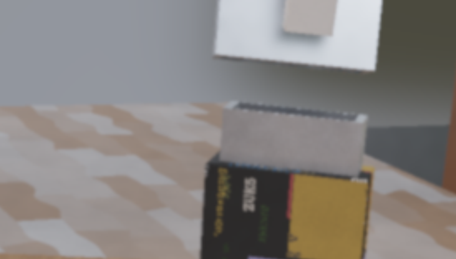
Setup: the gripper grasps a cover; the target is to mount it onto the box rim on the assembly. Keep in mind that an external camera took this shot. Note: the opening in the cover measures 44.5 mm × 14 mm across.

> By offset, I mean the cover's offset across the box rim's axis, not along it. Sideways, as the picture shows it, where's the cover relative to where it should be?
Too far left
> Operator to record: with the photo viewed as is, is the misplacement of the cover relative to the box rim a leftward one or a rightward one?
Leftward
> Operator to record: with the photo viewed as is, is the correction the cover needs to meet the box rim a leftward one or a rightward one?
Rightward
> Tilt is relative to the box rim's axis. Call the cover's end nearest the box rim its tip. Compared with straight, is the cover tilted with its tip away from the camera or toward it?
It's tilted with its tip toward the camera.
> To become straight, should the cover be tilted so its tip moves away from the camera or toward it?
It should be tilted so its tip moves away from the camera.
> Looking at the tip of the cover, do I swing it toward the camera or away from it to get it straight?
Away
